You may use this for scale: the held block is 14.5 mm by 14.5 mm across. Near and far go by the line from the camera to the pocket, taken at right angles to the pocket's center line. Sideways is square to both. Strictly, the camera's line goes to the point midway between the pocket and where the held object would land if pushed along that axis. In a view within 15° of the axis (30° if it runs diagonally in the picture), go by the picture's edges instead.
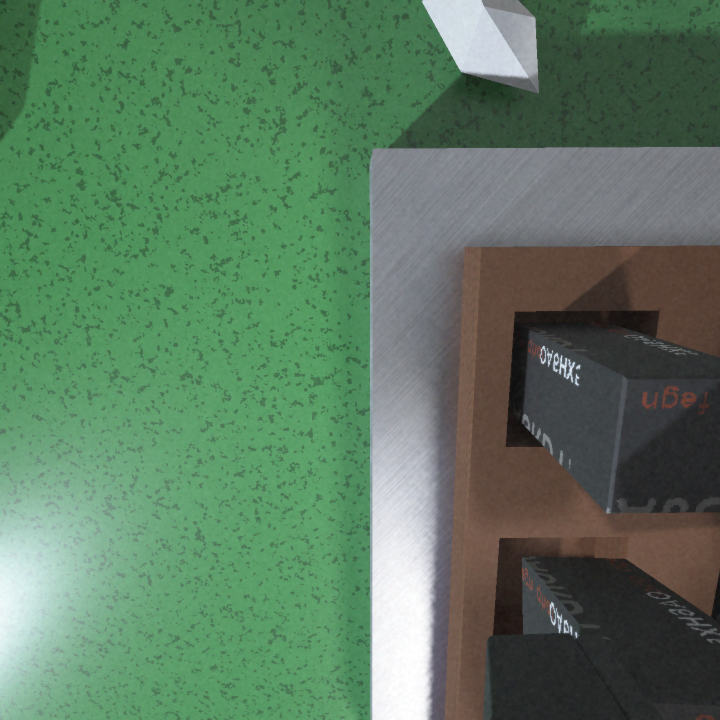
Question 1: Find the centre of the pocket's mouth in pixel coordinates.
(558, 593)
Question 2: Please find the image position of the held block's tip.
(573, 608)
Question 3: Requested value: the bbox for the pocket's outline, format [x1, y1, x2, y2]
[492, 536, 629, 646]
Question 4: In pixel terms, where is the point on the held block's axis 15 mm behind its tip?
(625, 667)
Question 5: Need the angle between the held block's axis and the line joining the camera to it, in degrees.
28.7
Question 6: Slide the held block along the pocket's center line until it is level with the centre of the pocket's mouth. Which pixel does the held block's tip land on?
(549, 567)
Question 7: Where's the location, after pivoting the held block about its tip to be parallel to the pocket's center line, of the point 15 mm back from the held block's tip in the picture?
(631, 706)
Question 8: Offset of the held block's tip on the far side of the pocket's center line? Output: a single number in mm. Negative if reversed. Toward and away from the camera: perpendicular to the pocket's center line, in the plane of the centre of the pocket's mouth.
-5
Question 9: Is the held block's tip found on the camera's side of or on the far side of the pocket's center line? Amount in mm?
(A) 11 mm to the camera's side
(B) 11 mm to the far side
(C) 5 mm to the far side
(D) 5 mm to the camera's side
D
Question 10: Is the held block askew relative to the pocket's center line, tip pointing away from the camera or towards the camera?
away
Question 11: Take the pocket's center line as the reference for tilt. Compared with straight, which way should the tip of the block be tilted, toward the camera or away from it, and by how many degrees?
Toward the camera, 17.0°
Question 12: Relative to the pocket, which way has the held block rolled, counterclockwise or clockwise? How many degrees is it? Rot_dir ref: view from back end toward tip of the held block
0.4 degrees clockwise
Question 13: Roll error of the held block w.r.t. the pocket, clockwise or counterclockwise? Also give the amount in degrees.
0.4 degrees clockwise
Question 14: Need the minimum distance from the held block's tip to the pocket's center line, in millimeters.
5
